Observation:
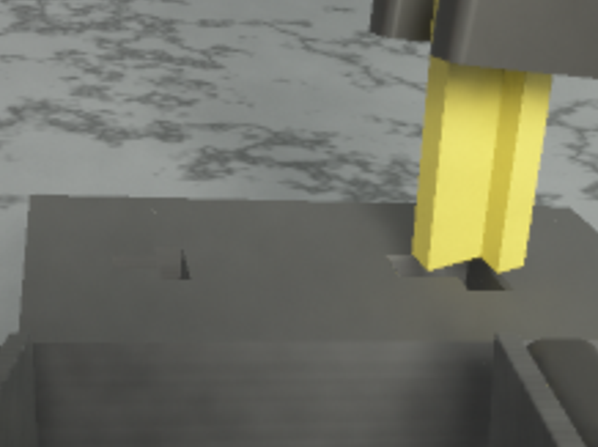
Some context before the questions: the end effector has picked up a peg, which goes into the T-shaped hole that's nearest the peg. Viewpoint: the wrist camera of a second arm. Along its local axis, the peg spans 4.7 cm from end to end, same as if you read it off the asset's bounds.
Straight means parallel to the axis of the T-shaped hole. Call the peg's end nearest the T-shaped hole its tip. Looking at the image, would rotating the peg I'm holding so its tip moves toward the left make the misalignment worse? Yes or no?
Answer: No
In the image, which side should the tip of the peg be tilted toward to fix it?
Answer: Left
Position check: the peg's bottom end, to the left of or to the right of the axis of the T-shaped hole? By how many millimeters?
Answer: 1.6 mm right
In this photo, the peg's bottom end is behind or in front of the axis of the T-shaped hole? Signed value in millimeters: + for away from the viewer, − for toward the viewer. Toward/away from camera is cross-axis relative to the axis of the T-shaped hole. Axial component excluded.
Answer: 0.7
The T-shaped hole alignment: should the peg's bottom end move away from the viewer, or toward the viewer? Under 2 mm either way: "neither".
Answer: neither
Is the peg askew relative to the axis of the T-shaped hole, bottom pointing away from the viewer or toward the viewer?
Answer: away
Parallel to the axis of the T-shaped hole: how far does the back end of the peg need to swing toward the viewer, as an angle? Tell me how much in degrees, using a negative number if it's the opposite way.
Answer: -13
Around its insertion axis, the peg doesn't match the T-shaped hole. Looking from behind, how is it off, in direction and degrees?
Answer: Counter-clockwise by 14°
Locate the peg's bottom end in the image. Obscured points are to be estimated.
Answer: (459, 251)
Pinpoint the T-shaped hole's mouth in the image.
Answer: (443, 265)
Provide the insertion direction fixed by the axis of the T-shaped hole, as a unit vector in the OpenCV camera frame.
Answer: [-0.10, 0.94, 0.32]
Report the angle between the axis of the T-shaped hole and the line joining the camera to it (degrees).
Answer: 66
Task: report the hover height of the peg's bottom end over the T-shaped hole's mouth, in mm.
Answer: 2.1
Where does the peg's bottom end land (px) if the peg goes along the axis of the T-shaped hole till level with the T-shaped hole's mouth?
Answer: (456, 266)
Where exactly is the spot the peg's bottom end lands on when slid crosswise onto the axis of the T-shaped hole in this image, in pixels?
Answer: (445, 251)
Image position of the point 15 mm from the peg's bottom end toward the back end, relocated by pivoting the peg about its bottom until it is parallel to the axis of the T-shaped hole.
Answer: (478, 141)
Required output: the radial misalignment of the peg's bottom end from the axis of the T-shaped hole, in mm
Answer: 1.8
